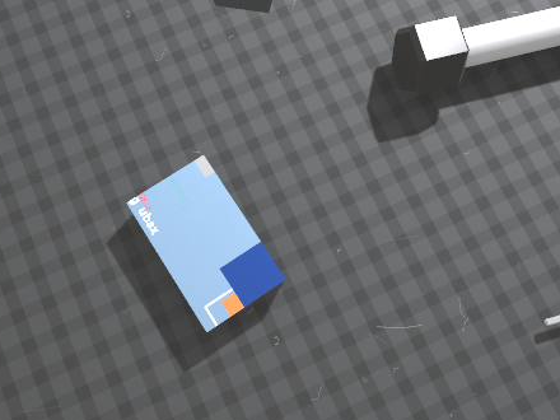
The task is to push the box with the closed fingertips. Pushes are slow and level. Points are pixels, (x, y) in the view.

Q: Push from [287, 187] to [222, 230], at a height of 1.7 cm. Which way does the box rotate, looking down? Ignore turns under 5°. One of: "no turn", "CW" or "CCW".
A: no turn
